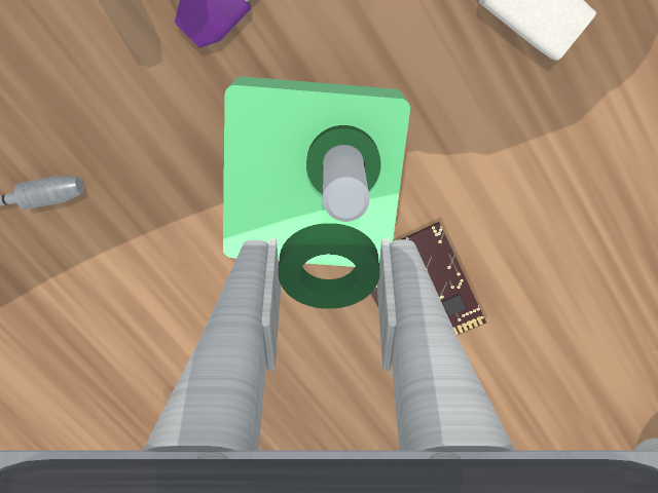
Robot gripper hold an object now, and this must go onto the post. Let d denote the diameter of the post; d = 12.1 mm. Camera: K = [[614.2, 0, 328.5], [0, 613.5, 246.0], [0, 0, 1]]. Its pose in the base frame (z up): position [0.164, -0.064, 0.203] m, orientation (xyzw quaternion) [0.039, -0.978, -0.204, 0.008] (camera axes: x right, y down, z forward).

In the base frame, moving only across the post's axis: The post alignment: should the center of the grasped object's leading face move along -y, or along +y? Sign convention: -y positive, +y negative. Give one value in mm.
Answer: 7.2
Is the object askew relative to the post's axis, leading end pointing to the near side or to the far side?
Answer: Near side
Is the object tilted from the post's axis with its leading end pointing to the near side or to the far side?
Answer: Near side
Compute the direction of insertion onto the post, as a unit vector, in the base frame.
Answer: [0.00, 0.00, -1.00]
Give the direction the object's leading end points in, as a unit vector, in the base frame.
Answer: [0.03, -0.33, -0.94]
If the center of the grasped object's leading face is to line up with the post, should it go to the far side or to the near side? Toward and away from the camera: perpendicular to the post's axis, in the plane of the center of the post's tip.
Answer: Near side
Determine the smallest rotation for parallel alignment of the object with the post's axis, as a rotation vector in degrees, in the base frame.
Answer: [19, 2, 0]
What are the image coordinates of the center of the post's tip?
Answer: (346, 201)
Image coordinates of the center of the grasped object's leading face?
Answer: (328, 259)
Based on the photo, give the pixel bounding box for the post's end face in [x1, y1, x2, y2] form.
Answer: [328, 184, 364, 218]
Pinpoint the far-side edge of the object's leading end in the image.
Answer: (330, 293)
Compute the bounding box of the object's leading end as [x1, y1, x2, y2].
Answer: [279, 222, 378, 293]
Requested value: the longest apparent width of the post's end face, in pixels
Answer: 36 px
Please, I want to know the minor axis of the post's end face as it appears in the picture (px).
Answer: 34 px
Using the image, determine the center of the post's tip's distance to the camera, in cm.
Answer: 15.6 cm
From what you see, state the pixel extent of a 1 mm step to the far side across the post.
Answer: 3.7
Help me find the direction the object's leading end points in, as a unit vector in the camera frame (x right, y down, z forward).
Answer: [-0.01, -0.68, 0.73]
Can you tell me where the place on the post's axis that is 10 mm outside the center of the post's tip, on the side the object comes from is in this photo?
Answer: (347, 215)
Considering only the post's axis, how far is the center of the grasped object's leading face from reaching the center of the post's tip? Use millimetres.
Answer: 20.2 mm
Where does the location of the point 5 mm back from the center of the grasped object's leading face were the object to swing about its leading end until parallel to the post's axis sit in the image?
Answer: (328, 269)
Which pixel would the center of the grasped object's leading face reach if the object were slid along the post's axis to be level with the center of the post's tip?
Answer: (328, 226)
